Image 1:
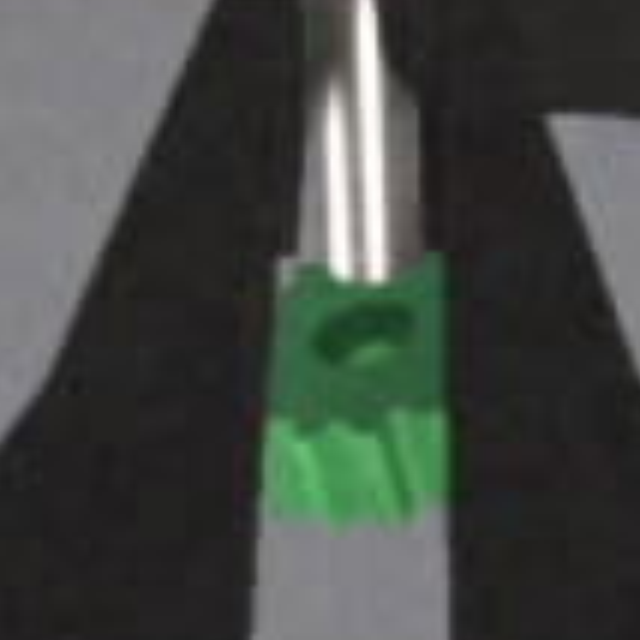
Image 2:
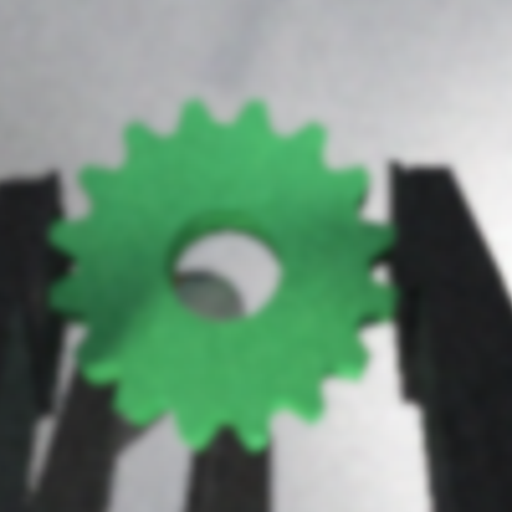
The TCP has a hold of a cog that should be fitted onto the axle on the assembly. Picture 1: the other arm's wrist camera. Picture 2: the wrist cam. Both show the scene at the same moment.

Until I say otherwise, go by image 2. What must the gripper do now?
Swing the cog's tail end 11 degrees right, pivoting on its leading end. Shift the cog 1.3 mm left and 1.1 mm down in the image. Then guide it straight on.
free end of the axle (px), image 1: (371, 261)
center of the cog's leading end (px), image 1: (363, 333)
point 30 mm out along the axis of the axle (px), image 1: (382, 515)
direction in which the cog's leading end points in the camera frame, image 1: [-0.19, -0.85, -0.49]
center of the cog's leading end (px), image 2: (227, 286)
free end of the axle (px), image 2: (201, 313)
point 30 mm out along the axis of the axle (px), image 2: (252, 252)
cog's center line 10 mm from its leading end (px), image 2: (222, 266)
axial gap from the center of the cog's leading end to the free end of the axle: 8.8 mm
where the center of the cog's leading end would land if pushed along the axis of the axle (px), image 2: (213, 302)
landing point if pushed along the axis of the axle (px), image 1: (359, 253)

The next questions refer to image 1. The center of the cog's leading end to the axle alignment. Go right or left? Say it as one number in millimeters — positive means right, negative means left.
1.0

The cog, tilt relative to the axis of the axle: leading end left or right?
left
